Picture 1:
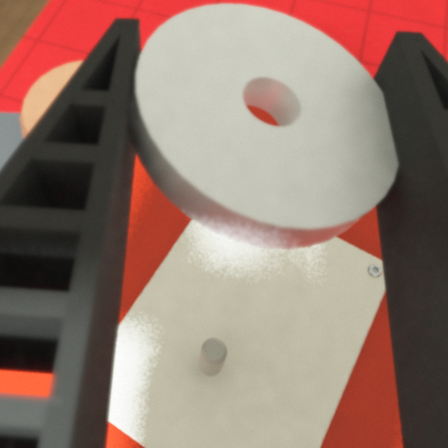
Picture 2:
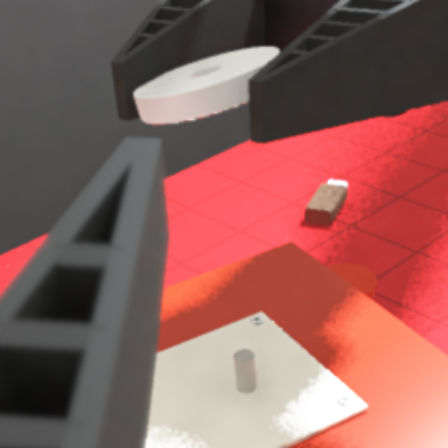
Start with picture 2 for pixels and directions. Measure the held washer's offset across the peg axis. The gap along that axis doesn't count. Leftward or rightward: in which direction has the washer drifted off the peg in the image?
Leftward

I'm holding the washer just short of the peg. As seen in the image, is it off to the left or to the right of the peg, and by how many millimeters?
To the left, 2.9 mm

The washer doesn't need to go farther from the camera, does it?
Yes, it does.

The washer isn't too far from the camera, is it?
No, it isn't.

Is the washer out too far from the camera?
No

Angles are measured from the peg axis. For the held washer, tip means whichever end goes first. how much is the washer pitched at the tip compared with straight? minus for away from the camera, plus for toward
+8°

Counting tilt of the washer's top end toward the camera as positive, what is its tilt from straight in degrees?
-8°

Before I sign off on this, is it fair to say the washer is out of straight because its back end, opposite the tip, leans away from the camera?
Yes

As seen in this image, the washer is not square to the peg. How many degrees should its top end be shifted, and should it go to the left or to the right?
11 degrees, to the right
